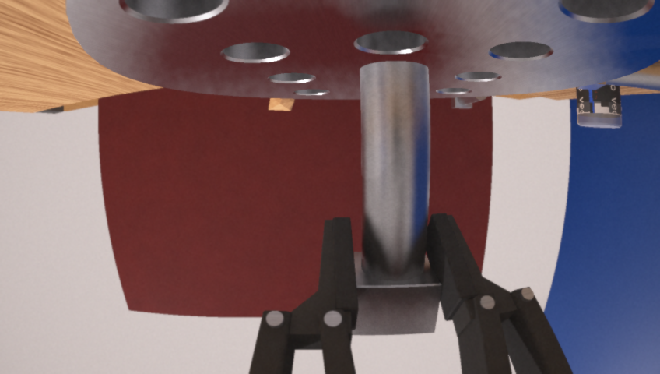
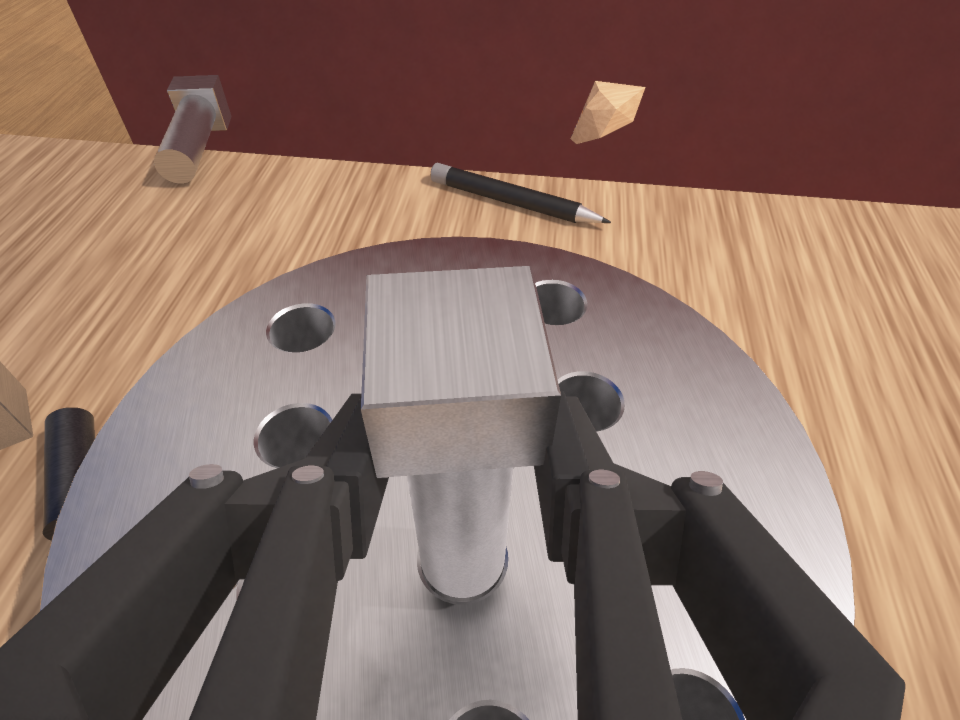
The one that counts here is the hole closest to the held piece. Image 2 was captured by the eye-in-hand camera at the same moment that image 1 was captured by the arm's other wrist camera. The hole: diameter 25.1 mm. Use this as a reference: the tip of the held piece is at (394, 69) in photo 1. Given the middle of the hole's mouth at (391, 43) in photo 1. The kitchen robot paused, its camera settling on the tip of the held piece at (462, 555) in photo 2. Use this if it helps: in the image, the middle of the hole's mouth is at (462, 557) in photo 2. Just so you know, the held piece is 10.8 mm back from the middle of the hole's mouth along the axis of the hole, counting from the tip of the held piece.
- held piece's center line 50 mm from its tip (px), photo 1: (395, 213)
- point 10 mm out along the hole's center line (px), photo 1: (392, 70)
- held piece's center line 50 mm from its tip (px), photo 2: (459, 460)
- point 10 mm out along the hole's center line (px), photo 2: (462, 543)
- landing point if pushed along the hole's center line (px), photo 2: (463, 570)
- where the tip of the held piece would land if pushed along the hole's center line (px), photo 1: (392, 40)
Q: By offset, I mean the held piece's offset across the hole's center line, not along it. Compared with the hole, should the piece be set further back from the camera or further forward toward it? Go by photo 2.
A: Further back
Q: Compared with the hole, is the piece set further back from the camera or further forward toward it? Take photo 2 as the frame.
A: Further forward
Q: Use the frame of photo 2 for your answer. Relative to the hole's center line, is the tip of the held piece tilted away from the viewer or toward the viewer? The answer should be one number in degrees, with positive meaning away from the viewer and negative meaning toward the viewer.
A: 0
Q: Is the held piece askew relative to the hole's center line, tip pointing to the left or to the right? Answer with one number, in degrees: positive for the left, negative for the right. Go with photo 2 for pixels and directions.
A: 0
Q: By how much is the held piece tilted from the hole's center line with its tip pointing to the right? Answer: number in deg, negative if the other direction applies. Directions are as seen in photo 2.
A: 0
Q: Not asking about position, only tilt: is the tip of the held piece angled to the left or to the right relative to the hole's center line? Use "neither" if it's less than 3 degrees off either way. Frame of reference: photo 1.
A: neither
